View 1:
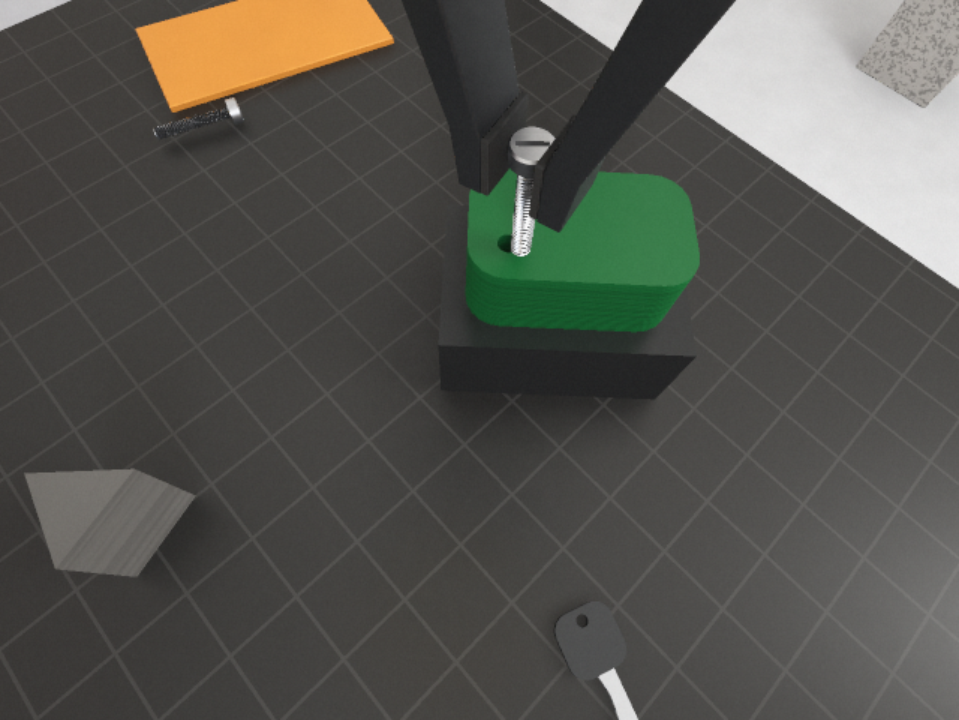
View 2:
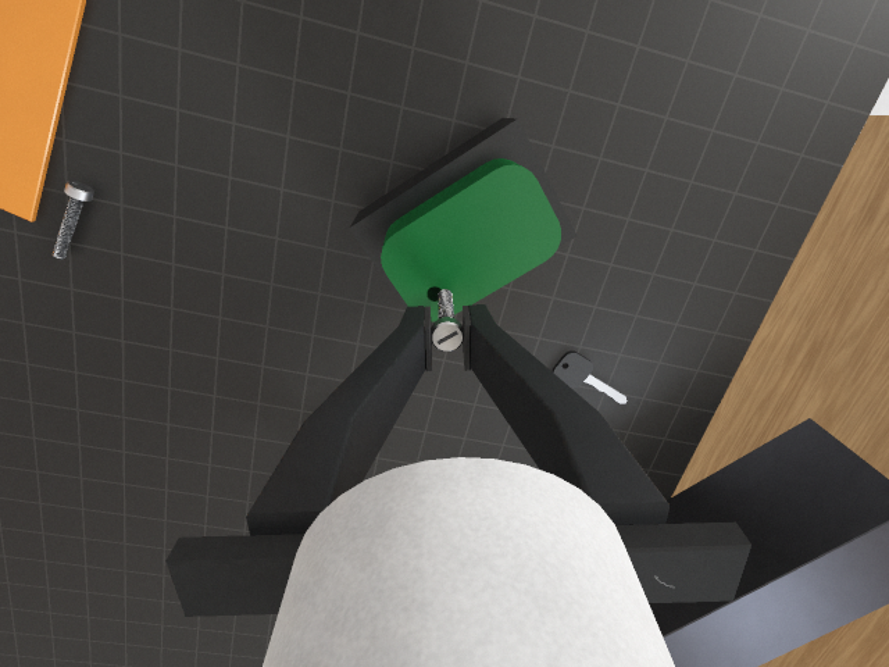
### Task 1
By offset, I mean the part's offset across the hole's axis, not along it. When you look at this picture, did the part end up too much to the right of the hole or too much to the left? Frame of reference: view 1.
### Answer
right
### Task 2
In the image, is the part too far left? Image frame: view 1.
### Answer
No
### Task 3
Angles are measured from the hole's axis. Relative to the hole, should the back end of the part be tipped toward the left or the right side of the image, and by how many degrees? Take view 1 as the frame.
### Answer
Toward the right side, 2 degrees
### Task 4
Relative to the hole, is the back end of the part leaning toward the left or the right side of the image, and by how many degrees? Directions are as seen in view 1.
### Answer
Toward the left side, 2 degrees
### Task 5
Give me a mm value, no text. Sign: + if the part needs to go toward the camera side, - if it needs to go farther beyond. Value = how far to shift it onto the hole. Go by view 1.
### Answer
-2.0
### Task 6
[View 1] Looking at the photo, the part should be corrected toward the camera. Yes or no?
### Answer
No
